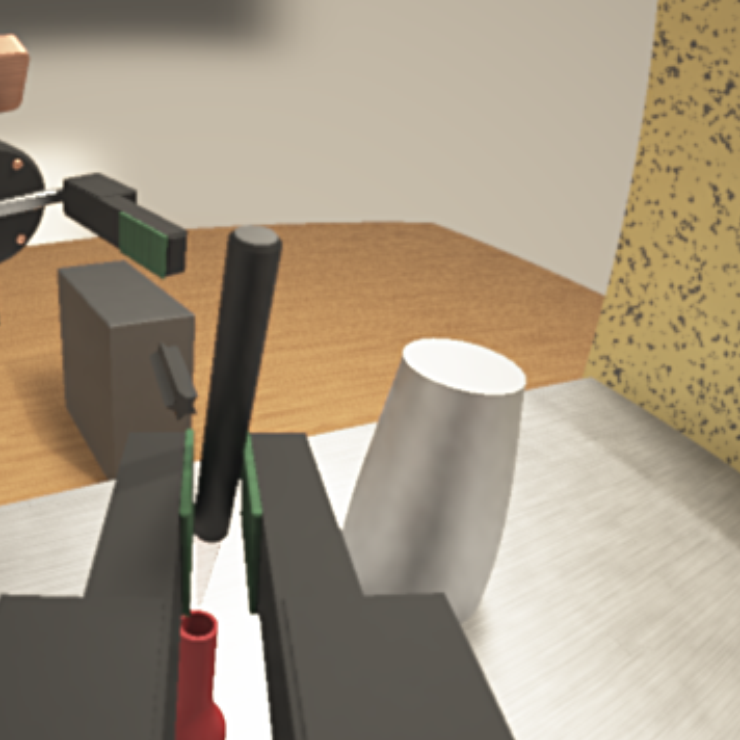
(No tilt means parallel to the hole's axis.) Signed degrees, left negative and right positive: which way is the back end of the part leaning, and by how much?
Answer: +3°
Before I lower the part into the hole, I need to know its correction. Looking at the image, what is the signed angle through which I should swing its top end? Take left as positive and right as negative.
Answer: 3°
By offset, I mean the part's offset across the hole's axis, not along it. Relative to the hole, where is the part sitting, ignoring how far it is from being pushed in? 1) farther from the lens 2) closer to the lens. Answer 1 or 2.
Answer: 2
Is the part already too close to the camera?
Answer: Yes
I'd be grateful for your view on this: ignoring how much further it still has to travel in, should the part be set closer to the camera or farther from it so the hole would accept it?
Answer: farther
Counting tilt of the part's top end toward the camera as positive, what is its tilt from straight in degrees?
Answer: 13°
